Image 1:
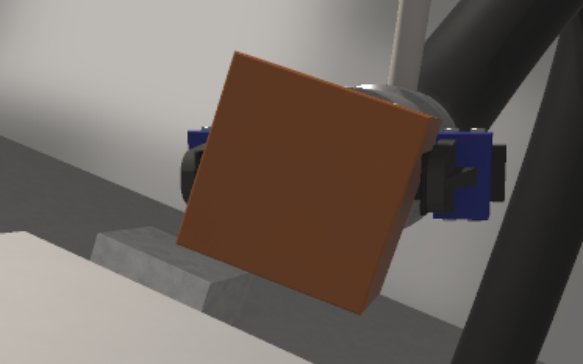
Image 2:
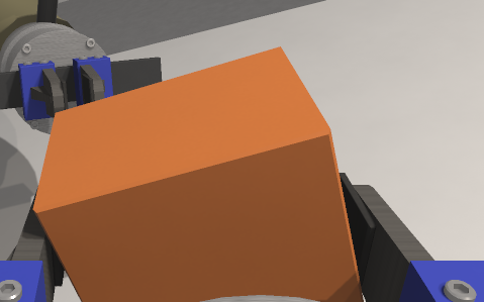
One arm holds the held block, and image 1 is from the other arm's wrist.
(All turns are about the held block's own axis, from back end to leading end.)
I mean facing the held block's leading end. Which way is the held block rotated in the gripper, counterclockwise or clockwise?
clockwise
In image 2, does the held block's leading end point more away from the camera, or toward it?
away
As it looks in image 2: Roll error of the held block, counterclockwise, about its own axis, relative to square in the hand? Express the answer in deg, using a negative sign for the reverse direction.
18
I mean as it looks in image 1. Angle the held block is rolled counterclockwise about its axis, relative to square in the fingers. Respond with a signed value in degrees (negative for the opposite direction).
-18
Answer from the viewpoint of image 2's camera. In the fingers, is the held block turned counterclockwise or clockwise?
counterclockwise
